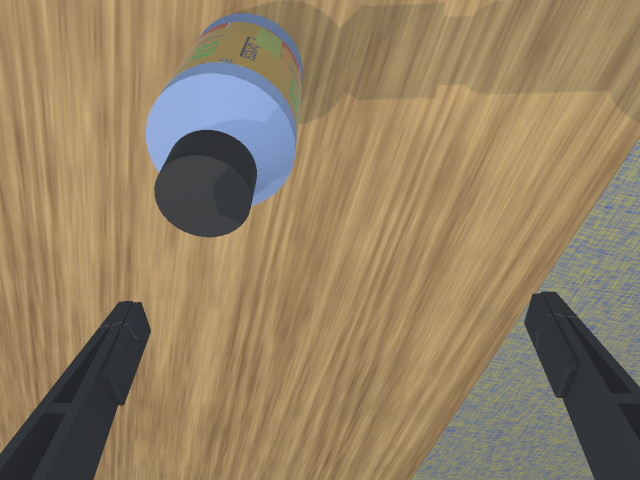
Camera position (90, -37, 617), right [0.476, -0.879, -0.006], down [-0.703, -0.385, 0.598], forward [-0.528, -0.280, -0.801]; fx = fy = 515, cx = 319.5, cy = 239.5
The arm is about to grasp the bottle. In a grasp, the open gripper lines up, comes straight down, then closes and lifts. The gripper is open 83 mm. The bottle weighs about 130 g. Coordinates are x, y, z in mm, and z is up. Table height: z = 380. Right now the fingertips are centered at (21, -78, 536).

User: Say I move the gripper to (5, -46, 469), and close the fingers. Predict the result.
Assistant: It's held firmly, and lifts cleanly.

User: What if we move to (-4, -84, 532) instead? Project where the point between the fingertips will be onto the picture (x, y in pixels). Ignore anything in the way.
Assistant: (309, 370)
